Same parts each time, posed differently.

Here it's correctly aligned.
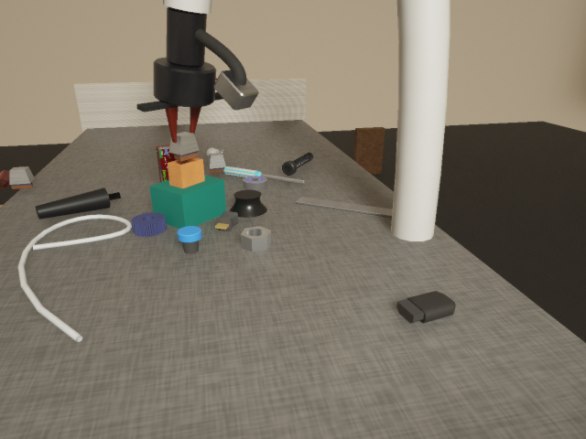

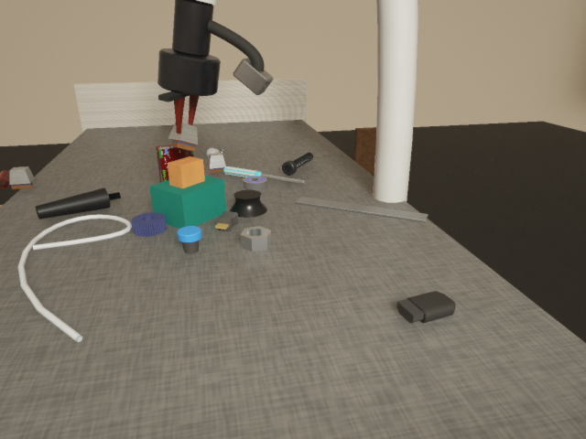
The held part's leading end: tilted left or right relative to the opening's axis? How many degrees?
Left, 15°

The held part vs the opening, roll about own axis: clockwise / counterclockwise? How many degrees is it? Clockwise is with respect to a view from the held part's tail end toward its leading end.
Clockwise, 2°

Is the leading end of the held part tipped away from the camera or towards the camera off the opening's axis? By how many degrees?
Towards, 16°

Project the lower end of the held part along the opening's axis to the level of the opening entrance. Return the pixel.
(183, 160)

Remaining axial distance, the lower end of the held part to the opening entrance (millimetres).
15.3 mm

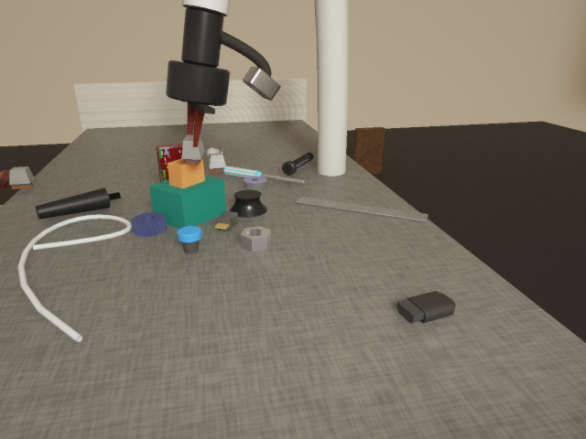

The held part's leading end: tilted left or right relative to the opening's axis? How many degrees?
0°

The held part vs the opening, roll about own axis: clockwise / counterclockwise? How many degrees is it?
Counterclockwise, 35°

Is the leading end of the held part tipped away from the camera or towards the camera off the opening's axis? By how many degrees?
Away, 7°

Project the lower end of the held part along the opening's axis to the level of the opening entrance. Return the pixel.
(194, 163)

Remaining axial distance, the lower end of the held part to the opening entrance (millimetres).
2.2 mm

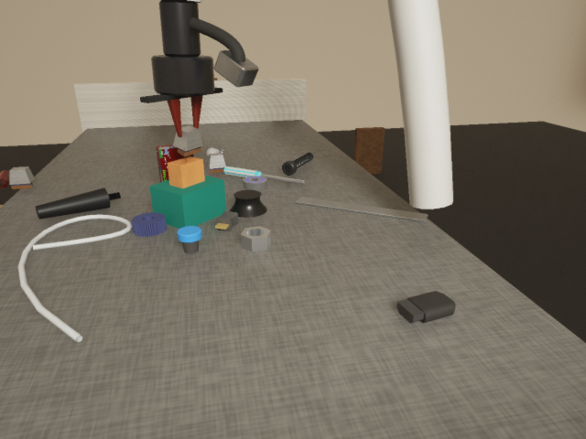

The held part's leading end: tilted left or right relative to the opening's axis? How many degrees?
Left, 7°

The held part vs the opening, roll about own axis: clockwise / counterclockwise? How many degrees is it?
Counterclockwise, 4°

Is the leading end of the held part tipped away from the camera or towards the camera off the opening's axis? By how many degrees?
Away, 8°

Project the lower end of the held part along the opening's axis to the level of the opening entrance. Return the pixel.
(188, 160)

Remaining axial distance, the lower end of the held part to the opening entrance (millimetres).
10.2 mm

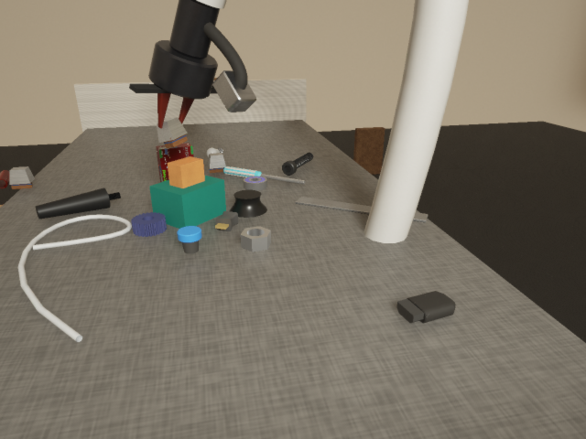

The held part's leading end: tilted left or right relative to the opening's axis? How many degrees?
Right, 14°

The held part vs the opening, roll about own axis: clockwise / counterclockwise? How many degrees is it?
Counterclockwise, 13°

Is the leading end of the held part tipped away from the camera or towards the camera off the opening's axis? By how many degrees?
Towards, 5°

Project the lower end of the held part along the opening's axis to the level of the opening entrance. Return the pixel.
(177, 162)

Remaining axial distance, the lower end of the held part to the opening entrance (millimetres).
23.2 mm

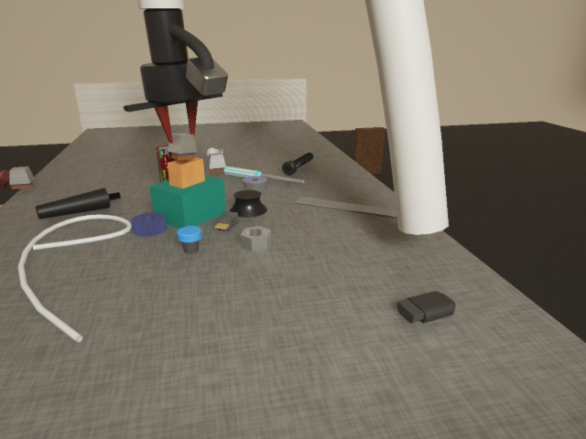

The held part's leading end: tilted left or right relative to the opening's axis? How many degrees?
Left, 6°

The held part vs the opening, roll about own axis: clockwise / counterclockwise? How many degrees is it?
Counterclockwise, 1°

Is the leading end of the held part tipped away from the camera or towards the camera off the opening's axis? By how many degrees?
Towards, 6°

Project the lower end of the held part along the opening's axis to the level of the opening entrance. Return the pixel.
(182, 160)

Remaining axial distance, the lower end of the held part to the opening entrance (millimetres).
2.2 mm

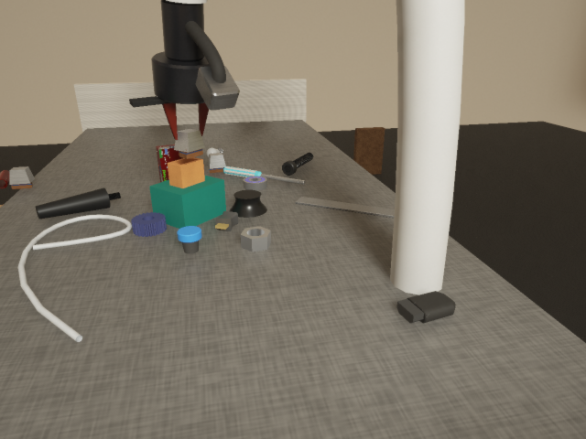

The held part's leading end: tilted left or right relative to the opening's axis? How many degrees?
Left, 2°

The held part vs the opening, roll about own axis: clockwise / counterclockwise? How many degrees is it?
Counterclockwise, 6°

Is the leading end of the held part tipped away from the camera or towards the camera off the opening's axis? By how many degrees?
Towards, 1°

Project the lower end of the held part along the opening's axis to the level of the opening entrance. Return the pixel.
(191, 165)

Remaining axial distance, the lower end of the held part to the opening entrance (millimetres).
11.8 mm

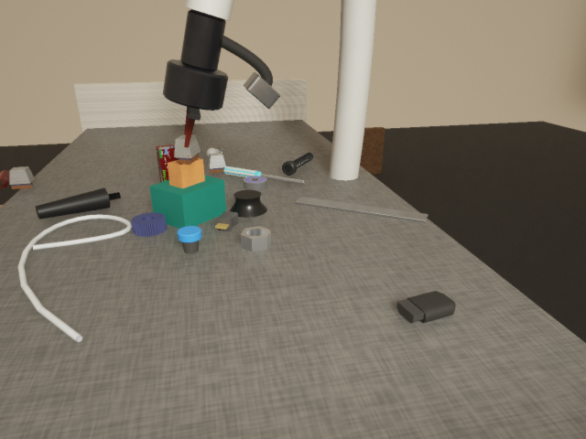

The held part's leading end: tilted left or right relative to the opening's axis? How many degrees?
Right, 2°

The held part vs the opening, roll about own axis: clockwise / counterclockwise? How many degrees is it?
Counterclockwise, 24°

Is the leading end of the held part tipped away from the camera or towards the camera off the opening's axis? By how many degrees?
Away, 2°

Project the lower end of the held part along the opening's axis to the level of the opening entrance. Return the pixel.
(188, 161)

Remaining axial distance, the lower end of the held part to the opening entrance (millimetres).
0.8 mm
